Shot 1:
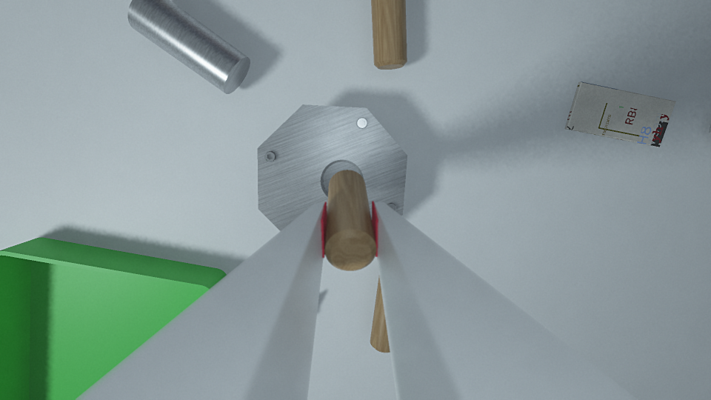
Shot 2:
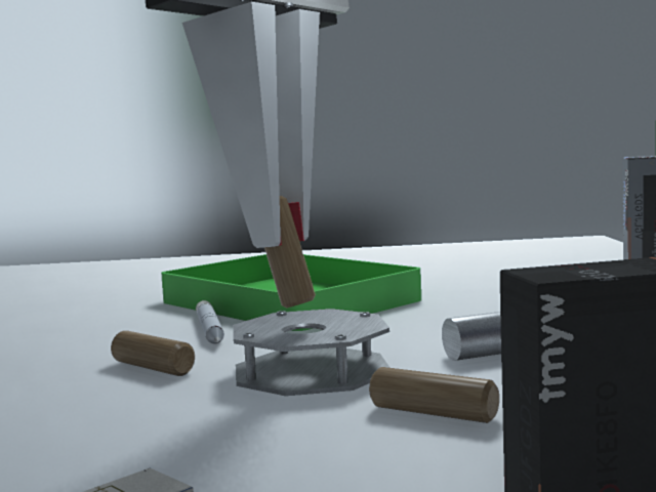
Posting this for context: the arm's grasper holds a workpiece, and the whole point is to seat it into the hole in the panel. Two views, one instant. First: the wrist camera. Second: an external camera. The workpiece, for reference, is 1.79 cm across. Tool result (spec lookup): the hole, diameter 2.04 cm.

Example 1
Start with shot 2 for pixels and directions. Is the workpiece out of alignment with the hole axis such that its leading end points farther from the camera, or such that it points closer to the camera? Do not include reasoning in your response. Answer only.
closer
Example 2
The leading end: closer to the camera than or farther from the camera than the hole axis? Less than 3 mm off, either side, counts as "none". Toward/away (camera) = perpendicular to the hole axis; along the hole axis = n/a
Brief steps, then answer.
Leading end at (299, 304), hole at (303, 328)
Gap along the axis ≈ 13.2 mm
Pushed straight in, it lands at (301, 329)
Its miss has a component of 0.9 px closer to the camera
Scale that way ≈ 0.45 px/mm
Offset = 0.9 / 0.45 = 2.0 mm
Answer: none
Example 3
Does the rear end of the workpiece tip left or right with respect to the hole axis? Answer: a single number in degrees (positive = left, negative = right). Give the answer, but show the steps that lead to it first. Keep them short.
Leading end at (299, 304)
30 mm back along its center line: (282, 247)
If it were straight, that would be at (296, 245)
The difference has a component of 13.9 px left
At about 1.99 px/mm, that's 13.9 / 1.99 = 7.0 mm
Its rear end leans asin(7.0 / 30) = 13° that way, so its leading end points right
Answer: 13
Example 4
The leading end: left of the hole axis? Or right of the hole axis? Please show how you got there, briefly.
Leading end at (299, 304), hole at (303, 328)
Gap along the axis ≈ 13.2 mm
Pushed straight in, it lands at (301, 329)
Its miss has a component of 2.9 px left
Scale that way ≈ 1.97 px/mm
Offset = 2.9 / 1.97 = 1.5 mm
Answer: left
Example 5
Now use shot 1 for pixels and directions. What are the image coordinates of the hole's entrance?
(342, 181)
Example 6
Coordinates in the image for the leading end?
(347, 185)
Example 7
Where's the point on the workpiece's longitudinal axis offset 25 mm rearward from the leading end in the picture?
(348, 210)
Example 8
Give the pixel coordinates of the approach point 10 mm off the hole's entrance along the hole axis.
(341, 184)
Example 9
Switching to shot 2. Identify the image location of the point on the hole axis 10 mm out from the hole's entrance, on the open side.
(302, 309)
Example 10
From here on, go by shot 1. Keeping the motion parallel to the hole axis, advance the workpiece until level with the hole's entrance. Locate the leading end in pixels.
(346, 181)
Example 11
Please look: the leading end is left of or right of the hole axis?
right
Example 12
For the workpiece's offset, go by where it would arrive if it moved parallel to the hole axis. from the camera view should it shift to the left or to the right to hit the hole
to the left
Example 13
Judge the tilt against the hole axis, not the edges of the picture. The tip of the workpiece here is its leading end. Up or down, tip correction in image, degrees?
Down 16°
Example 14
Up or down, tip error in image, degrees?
Up 16°
